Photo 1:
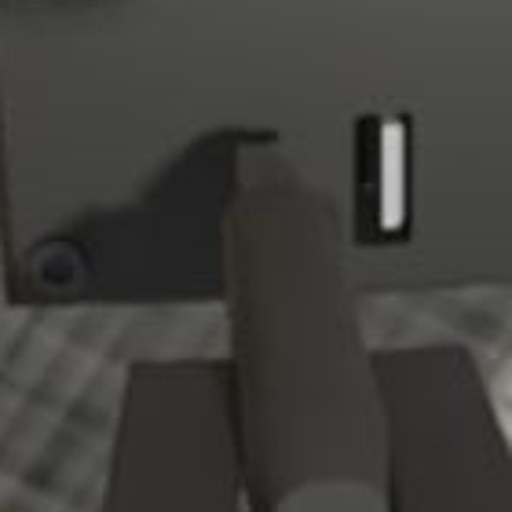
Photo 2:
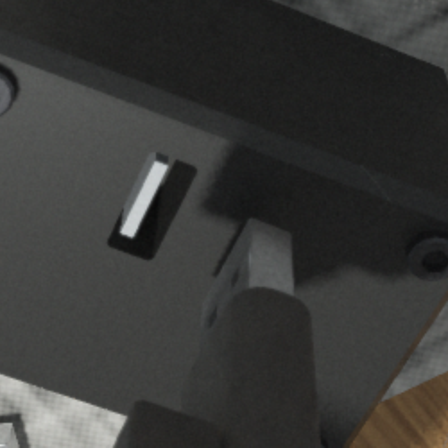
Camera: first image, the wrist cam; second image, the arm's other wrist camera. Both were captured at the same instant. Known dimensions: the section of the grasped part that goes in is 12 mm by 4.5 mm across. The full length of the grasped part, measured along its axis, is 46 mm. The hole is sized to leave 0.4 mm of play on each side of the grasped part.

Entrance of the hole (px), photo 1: (383,181)
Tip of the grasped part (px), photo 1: (264,208)
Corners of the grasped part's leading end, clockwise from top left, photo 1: (235,144), (290,141), (293,270), (240,273)
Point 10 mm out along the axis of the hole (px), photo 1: (399,232)
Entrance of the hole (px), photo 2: (151,207)
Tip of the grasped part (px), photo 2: (245,269)
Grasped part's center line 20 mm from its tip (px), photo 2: (244,420)
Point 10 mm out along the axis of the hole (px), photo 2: (145,270)
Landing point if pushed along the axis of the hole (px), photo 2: (244,242)
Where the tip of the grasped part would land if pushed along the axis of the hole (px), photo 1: (262,186)

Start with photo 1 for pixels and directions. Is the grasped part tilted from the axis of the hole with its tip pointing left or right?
Left

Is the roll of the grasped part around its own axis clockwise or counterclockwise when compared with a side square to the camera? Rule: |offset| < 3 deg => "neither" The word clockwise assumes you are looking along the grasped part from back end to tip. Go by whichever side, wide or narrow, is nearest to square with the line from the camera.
Clockwise

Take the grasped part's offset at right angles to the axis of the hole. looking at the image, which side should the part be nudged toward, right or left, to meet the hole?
right

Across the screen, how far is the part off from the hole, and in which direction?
10 mm to the left

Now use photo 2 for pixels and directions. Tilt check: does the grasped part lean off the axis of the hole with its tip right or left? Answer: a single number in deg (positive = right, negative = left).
+2

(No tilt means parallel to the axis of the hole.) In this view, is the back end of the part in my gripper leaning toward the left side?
Yes
